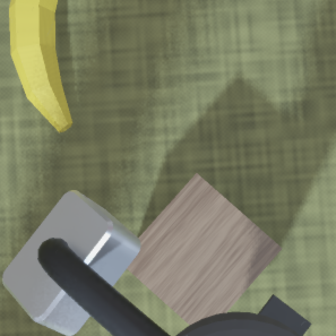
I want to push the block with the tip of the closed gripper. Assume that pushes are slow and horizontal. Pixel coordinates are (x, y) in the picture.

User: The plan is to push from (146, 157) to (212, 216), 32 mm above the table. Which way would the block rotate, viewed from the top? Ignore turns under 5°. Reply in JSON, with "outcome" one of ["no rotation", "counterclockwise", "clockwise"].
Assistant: {"outcome": "clockwise"}
